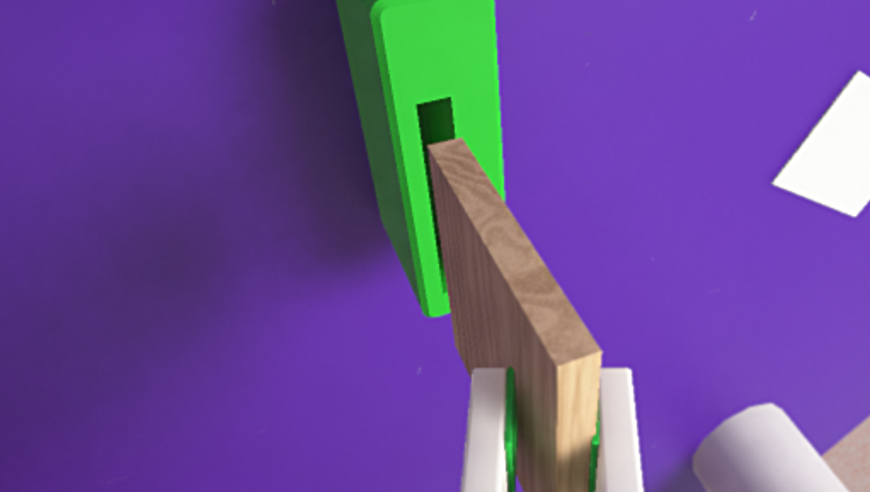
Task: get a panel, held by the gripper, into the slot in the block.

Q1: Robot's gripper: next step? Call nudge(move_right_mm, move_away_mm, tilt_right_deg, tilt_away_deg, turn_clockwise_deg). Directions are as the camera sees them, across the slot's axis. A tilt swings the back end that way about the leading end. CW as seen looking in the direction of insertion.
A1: nudge(3.1, 7.9, 0, 0, 0)
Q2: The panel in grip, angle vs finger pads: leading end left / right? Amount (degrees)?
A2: 24 degrees left
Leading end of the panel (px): (457, 253)
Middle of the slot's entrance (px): (446, 205)
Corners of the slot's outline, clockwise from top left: (415, 104), (451, 96), (471, 285), (443, 293)
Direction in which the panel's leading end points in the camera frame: [-0.41, -0.63, 0.66]
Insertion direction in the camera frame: [-0.41, -0.63, 0.66]
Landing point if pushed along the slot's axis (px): (423, 189)
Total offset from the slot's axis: 9 mm
